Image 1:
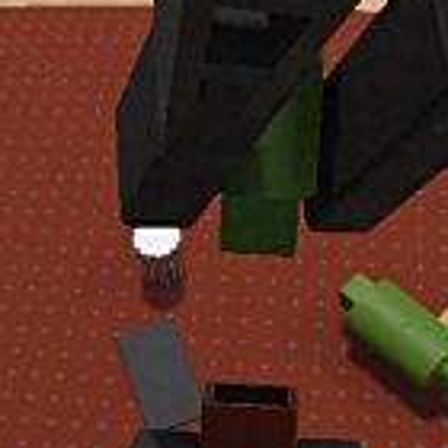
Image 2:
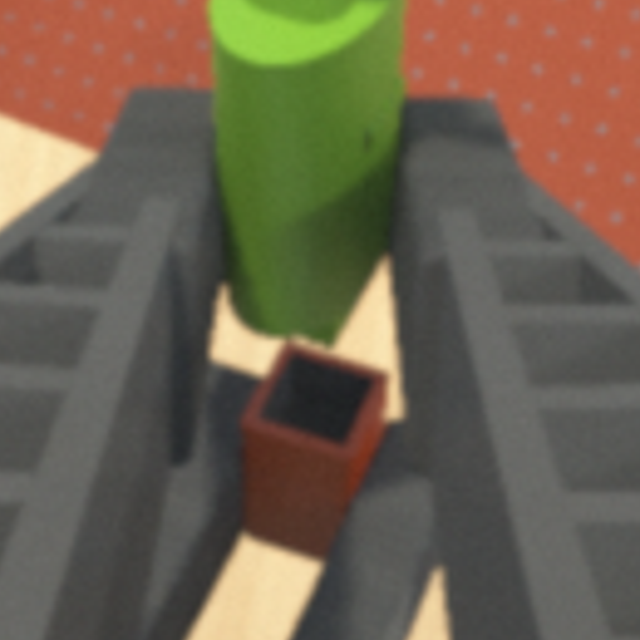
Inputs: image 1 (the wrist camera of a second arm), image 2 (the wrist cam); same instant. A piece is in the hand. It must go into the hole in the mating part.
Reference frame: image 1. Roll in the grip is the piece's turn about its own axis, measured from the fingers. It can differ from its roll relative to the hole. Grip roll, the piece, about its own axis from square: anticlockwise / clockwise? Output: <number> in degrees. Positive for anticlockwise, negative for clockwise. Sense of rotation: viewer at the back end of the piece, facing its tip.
-23

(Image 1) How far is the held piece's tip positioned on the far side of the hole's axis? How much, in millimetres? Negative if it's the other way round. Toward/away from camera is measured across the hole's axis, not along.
-4.0

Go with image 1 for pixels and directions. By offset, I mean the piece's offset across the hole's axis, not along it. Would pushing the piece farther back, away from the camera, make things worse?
No
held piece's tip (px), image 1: [259, 249]
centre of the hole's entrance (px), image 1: [250, 394]
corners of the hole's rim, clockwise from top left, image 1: [215, 383], [287, 387], [289, 406], [211, 402]
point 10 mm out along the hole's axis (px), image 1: [254, 327]
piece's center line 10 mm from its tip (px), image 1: [263, 177]
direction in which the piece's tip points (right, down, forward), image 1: [-0.06, 0.98, 0.20]
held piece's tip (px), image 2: [308, 301]
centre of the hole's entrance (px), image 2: [317, 397]
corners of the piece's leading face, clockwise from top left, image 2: [286, 254], [369, 283], [332, 351], [246, 318]
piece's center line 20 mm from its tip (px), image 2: [309, 171]
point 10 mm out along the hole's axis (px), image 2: [319, 344]
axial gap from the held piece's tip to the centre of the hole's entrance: 21.8 mm
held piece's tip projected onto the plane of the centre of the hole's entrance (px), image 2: [305, 423]
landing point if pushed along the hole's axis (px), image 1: [250, 401]
